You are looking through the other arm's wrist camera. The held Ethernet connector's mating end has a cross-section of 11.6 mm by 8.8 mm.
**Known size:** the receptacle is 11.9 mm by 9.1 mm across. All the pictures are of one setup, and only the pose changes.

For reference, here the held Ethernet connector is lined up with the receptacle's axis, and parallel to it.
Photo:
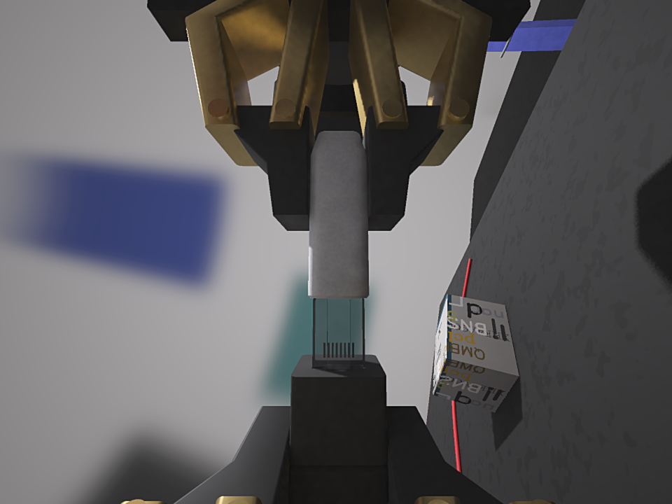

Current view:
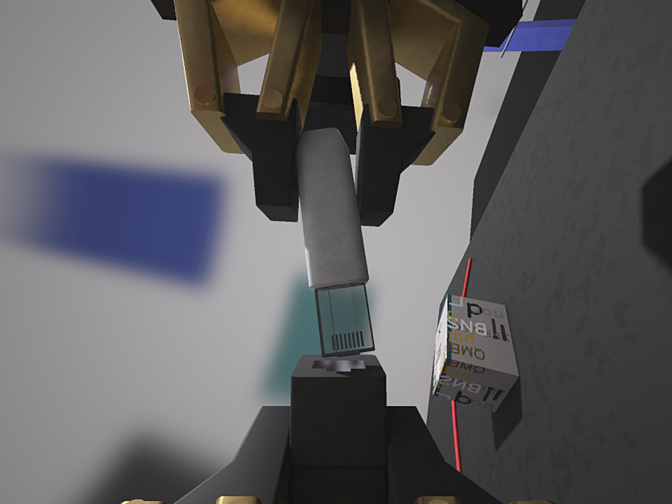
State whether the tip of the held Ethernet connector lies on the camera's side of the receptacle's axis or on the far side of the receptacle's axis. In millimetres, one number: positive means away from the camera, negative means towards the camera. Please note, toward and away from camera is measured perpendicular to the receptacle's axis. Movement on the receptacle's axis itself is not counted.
-1.5

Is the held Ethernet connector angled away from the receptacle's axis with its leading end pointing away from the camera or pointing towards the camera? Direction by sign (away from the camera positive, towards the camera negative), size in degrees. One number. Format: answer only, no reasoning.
-5.1

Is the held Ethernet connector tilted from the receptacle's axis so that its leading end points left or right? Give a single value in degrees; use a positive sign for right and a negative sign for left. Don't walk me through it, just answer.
7.7

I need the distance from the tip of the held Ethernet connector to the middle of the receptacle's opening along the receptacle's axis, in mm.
2.9 mm

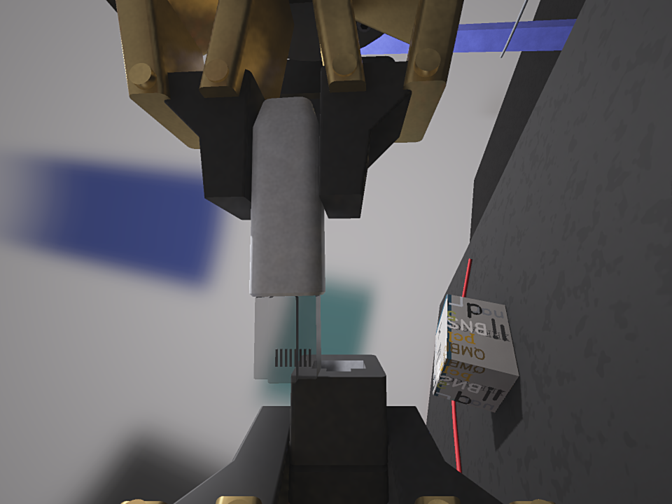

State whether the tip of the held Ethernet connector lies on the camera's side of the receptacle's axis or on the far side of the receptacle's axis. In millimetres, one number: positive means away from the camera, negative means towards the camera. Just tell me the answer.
-10.0

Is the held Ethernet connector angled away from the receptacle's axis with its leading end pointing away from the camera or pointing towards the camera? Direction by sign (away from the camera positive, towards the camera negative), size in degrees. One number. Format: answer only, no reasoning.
-0.1

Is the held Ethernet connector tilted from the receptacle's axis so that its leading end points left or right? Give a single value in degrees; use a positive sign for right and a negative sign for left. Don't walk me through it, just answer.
1.2

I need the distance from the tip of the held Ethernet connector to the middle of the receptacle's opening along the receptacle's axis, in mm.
0.9 mm

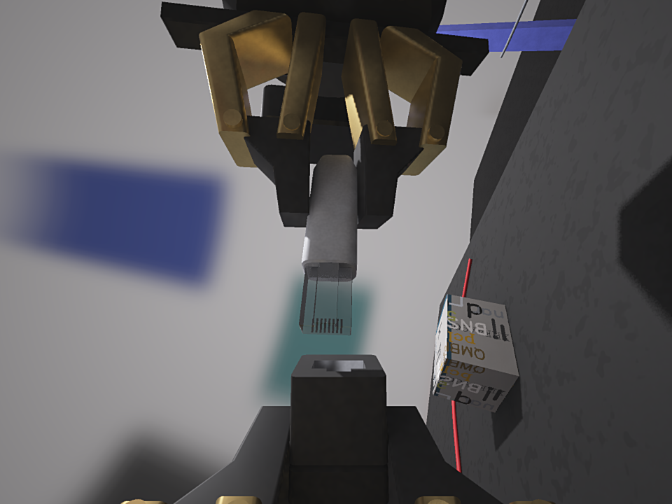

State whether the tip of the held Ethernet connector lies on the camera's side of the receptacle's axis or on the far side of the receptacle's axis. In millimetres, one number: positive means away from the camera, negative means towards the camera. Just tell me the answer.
-1.5

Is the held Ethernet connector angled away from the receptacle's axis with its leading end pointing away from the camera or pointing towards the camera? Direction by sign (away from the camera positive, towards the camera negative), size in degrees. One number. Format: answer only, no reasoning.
-24.1

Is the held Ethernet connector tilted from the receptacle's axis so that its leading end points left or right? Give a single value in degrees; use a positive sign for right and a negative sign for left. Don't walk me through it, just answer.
-2.7

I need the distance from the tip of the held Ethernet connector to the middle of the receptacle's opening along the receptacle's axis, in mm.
7.6 mm

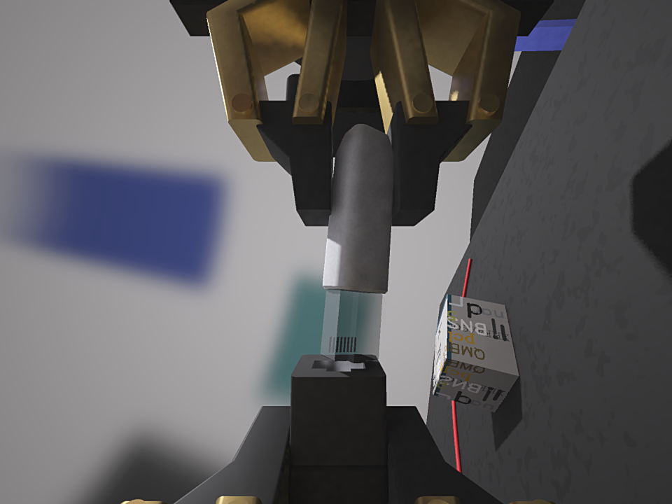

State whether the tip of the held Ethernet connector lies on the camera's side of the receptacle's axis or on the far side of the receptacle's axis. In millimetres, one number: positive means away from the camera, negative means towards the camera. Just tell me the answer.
-1.1

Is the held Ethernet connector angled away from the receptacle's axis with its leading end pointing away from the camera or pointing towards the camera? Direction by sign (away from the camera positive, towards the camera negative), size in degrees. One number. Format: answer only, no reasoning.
-2.2

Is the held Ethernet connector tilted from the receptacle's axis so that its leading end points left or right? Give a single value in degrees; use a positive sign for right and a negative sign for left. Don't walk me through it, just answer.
-5.0

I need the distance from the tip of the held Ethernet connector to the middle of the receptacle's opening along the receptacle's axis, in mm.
1.7 mm

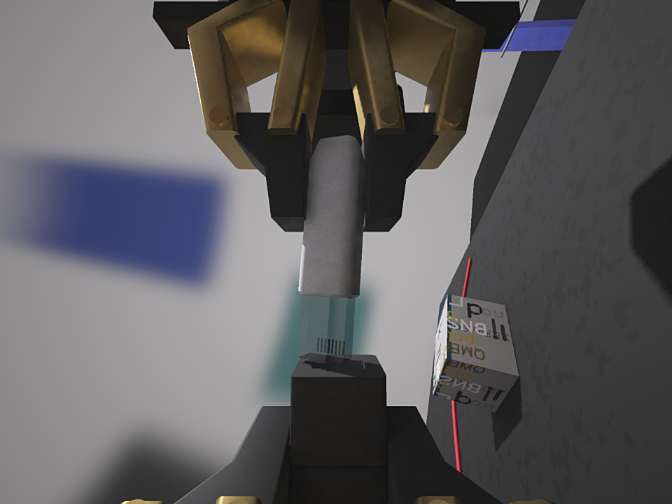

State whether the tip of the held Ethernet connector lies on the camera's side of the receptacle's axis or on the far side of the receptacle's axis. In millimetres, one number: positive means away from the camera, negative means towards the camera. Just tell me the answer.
3.2

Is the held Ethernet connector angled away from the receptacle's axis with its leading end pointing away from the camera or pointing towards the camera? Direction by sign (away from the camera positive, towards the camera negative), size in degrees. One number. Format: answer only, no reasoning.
0.0

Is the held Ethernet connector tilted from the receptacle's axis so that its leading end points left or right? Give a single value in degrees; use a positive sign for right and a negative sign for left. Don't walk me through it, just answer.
-3.9

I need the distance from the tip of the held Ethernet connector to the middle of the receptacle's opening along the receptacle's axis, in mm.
0.6 mm

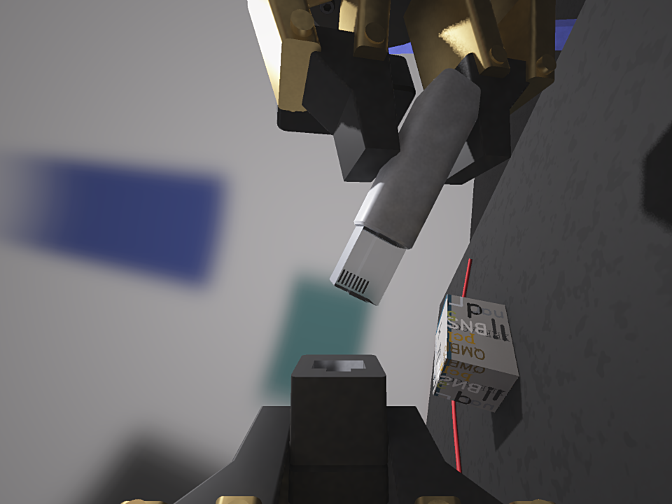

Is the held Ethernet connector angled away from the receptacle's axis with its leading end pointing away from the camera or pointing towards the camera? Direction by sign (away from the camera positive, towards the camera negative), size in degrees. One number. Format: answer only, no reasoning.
6.8

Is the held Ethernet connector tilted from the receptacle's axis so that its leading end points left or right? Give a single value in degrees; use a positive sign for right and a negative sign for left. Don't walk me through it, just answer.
-26.9

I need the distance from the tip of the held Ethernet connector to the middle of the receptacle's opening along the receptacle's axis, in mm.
16.3 mm

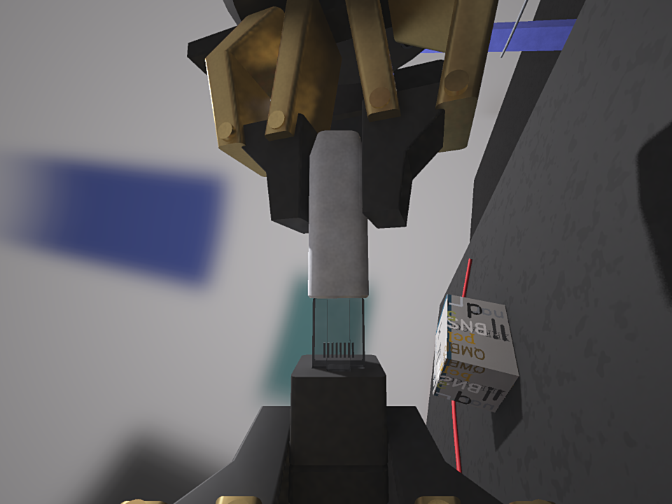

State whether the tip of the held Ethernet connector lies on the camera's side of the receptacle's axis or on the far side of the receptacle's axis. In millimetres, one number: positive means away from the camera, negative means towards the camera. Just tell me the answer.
-0.1

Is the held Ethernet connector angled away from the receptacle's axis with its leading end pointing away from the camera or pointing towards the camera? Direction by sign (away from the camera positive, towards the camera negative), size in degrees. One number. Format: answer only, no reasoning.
0.0

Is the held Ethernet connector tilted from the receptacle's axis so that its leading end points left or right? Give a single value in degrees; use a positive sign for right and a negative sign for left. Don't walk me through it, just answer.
0.1

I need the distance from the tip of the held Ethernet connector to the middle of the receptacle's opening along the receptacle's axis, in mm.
0.2 mm
